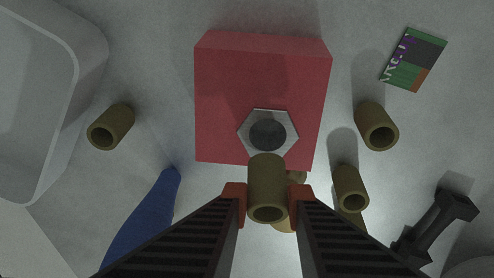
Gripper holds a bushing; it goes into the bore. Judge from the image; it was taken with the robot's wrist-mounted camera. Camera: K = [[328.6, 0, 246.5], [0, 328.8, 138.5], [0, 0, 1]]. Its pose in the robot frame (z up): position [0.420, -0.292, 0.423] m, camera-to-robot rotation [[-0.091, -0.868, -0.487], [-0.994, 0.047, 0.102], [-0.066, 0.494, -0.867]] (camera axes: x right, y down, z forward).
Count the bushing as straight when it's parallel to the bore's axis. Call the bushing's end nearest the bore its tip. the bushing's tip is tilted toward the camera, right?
yes
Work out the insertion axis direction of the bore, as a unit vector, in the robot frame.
[0.00, 0.00, -1.00]
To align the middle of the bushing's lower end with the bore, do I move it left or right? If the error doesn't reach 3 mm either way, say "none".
none
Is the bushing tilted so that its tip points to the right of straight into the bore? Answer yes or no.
no
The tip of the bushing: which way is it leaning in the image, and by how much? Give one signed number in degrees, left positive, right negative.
2°
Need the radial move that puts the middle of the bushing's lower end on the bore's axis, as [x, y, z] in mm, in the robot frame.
[10.5, -1.1, 0.0]
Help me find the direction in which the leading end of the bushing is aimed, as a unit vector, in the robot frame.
[0.30, 0.02, -0.95]
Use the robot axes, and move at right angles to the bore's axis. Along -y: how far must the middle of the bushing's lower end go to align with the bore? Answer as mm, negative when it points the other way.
1.1
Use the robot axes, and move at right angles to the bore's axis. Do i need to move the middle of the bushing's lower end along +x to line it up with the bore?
yes
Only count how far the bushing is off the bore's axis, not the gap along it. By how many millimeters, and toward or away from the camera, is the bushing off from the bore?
10.6 mm away from the camera.
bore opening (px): [267, 135]
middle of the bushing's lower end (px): [266, 164]
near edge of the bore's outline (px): [268, 118]
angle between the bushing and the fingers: 37 degrees
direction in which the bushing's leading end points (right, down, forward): [0.02, -0.73, 0.68]
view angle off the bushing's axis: 51 degrees
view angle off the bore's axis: 29 degrees
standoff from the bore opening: 11.5 mm
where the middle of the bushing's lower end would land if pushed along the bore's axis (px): [266, 152]
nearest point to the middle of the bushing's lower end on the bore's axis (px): [267, 146]
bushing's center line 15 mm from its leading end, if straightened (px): [265, 182]
